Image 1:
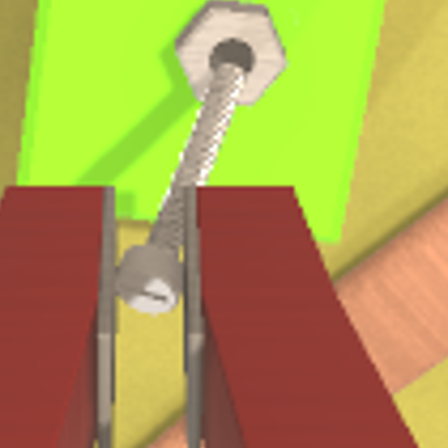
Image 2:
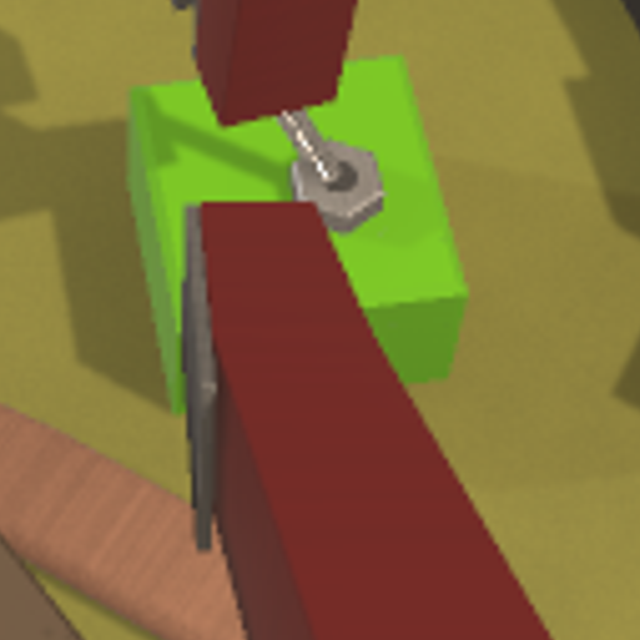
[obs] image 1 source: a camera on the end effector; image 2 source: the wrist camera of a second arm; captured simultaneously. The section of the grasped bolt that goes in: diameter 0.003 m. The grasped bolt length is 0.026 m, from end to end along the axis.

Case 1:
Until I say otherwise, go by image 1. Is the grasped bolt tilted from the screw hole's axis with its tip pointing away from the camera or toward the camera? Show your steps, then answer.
Tip at (231, 74)
20 mm back along its center line: (167, 236)
If it were straight, that would be at (239, 162)
The difference has a component of 79.7 px away from the camera
At about 11.0 px/mm, that's 79.7 / 11.0 = 7.2 mm
Its tail end leans asin(7.2 / 20) = 21° that way, so its tip points toward the camera
Final answer: toward
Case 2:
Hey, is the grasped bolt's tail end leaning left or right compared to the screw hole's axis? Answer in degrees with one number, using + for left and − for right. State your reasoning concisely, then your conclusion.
Tip at (231, 74)
20 mm back along its center line: (167, 236)
If it were straight, that would be at (239, 162)
The difference has a component of 80.6 px left
At about 12.17 px/mm, that's 80.6 / 12.17 = 6.6 mm
Its tail end leans asin(6.6 / 20) = 19° that way, so its tip points right
Final answer: 19
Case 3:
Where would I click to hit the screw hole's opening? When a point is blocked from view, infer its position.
(232, 60)
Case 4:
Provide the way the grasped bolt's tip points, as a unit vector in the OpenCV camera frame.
[0.29, -0.72, 0.63]
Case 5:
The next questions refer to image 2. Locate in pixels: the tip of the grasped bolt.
(328, 173)
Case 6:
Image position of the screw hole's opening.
(338, 176)
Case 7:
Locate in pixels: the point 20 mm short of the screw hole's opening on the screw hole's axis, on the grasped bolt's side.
(355, 59)
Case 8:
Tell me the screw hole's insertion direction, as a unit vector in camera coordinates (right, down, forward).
[0.00, 0.54, 0.84]
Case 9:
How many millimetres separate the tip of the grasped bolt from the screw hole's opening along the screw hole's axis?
0.8 mm
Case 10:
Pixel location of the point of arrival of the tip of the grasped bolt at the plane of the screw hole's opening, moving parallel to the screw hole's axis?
(327, 178)
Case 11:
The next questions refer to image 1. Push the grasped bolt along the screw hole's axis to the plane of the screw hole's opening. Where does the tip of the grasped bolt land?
(231, 71)
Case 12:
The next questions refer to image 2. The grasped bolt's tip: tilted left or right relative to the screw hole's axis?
right
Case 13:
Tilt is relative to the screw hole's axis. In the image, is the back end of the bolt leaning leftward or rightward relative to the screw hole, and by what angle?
Leftward, 29°
